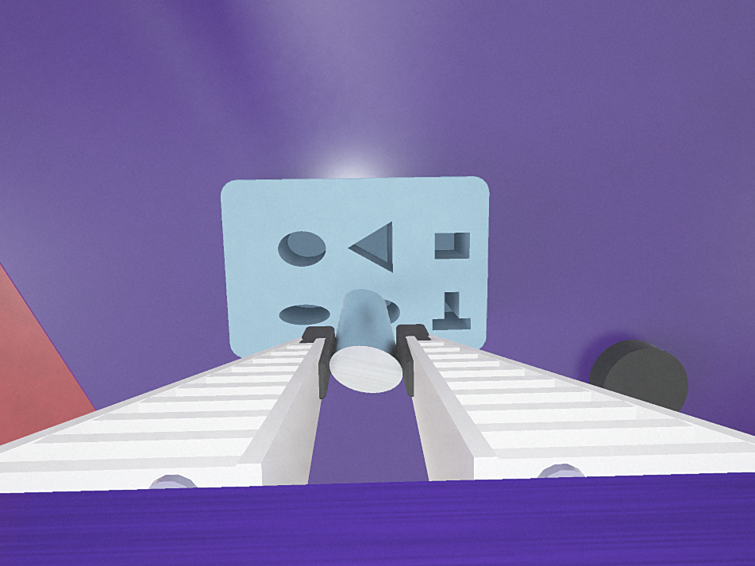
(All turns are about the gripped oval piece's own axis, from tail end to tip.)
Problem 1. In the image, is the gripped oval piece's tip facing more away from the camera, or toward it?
away
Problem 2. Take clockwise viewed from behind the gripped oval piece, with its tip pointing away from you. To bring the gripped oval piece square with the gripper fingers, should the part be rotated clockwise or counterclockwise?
counterclockwise
